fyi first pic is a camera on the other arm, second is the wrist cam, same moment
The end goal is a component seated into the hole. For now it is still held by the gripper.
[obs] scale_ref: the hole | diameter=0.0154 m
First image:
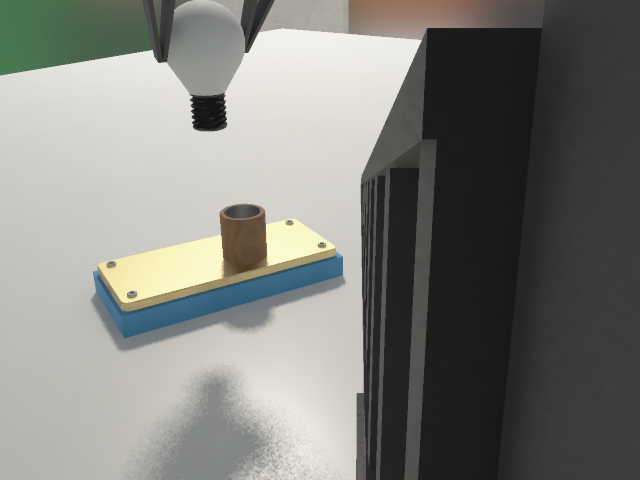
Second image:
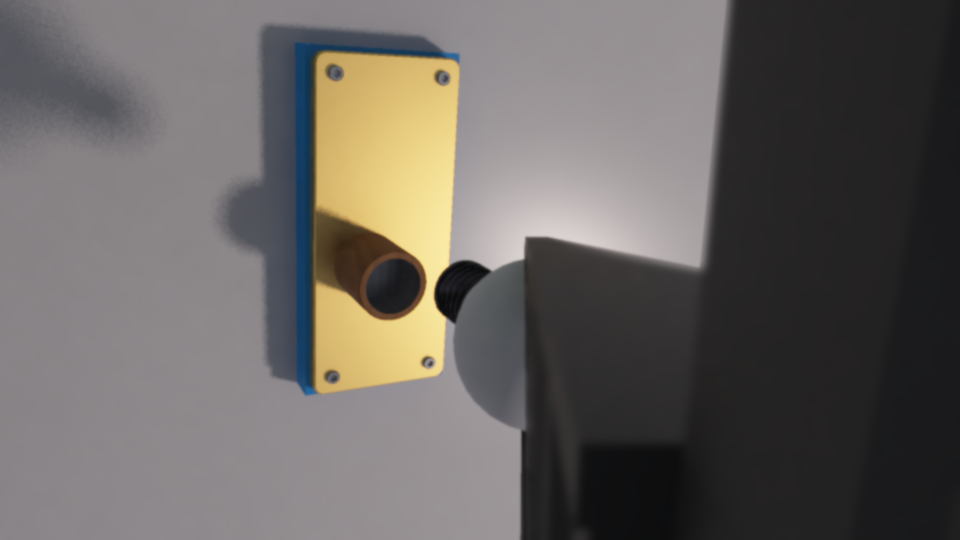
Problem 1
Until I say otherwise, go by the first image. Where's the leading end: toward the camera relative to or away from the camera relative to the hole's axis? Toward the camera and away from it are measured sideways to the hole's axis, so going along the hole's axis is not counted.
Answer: Toward

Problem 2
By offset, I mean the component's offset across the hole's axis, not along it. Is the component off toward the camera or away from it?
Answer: toward

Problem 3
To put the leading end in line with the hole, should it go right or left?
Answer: Right

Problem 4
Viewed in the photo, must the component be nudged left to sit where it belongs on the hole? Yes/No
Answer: No
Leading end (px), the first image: (210, 127)
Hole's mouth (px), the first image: (242, 211)
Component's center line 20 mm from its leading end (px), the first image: (206, 75)
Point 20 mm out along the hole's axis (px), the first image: (239, 166)
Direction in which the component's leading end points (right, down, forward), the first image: [0.01, 0.91, 0.42]
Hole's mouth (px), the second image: (393, 286)
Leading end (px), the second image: (461, 289)
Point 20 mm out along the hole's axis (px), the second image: (424, 311)
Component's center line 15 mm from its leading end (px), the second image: (494, 312)
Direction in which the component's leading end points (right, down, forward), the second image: [-0.46, -0.28, 0.84]
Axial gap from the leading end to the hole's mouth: 38.2 mm
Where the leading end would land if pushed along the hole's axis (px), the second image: (395, 244)
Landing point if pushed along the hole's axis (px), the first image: (217, 217)
